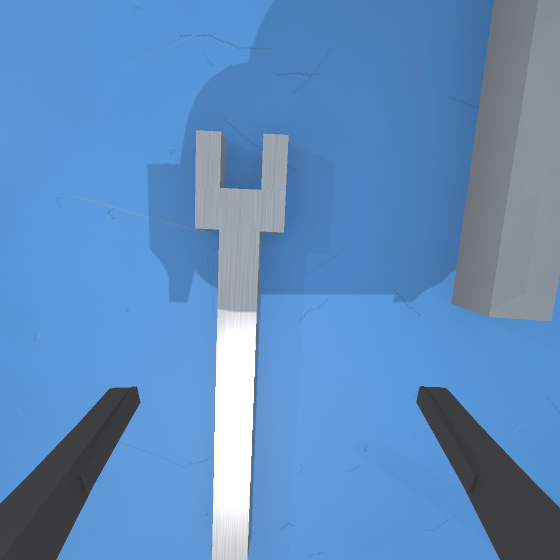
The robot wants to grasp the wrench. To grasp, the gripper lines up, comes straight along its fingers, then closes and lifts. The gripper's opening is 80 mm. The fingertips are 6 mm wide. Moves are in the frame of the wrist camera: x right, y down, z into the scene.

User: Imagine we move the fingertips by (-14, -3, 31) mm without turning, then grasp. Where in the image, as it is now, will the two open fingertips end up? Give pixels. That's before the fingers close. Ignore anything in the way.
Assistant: (139, 355) and (345, 355)

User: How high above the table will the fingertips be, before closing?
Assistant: 7 mm

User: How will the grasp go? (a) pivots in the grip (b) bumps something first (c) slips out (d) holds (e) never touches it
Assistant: d
